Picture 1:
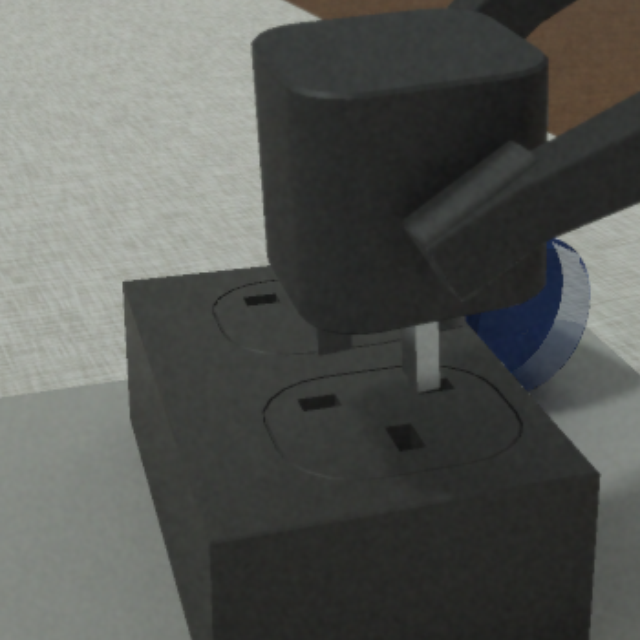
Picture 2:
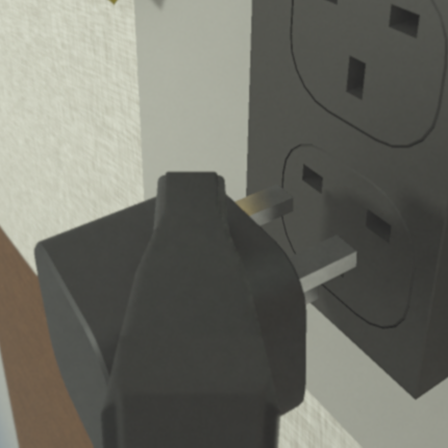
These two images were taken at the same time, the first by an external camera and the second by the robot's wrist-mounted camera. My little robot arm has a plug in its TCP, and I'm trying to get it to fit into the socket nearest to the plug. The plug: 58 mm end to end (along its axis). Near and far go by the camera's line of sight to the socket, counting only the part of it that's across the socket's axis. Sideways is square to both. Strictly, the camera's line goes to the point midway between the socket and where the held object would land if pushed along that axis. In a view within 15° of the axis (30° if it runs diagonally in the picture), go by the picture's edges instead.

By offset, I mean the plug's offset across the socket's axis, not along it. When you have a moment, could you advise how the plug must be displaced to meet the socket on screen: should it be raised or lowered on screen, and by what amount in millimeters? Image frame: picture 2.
Raised, 2 mm

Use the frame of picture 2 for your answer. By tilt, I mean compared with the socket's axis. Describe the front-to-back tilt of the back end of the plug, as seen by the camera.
Leaning away from the camera

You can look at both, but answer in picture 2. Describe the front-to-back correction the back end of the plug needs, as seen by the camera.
Leaning toward the camera

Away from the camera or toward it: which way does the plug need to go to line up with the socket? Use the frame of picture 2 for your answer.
away

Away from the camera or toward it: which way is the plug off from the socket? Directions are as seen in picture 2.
toward

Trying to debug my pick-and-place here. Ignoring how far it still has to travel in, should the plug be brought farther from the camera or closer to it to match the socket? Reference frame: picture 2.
Farther
